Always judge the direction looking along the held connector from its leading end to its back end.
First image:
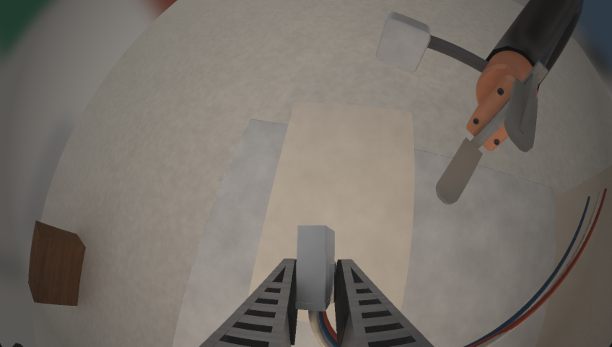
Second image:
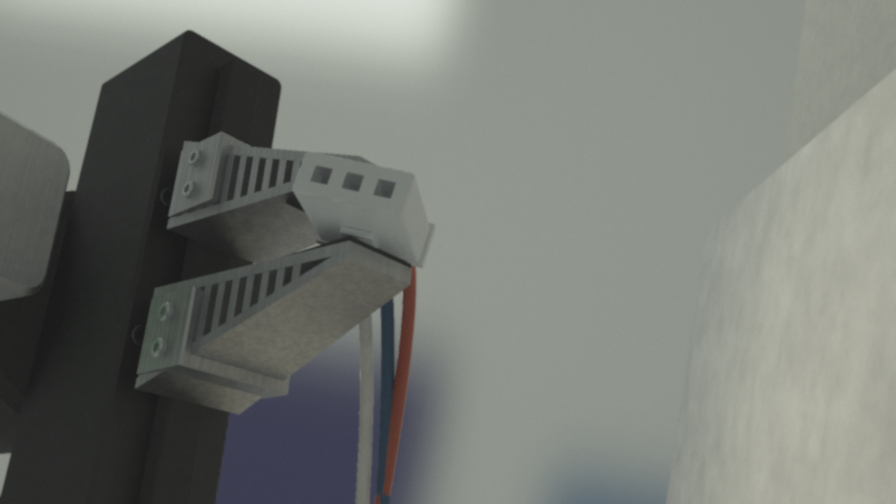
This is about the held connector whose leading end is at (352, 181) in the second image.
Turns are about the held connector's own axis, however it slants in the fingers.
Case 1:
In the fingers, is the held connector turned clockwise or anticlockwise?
clockwise
